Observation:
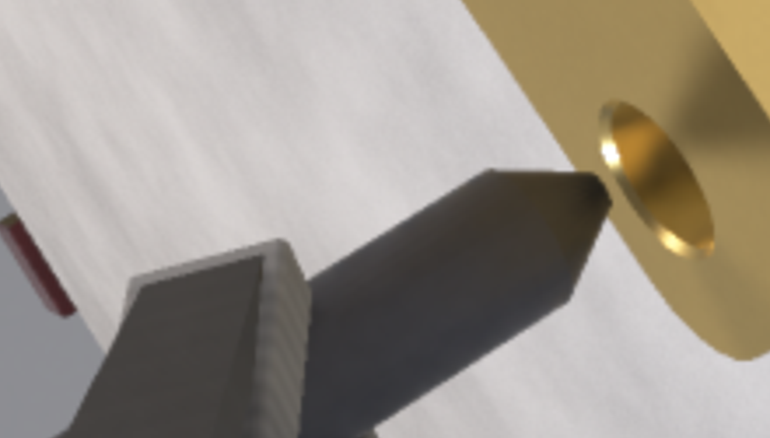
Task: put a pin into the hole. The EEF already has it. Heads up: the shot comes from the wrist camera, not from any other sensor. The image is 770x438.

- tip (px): (599, 190)
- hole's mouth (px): (655, 181)
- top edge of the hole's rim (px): (610, 110)
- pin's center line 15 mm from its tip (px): (435, 294)
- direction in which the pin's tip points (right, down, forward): [0.81, -0.53, 0.24]
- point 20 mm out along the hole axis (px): (439, 323)
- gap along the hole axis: 4.0 mm
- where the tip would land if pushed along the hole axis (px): (640, 163)
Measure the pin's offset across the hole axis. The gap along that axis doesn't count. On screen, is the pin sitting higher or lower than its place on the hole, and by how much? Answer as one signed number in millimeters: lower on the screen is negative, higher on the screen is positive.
+1.7 mm
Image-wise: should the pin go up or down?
Down
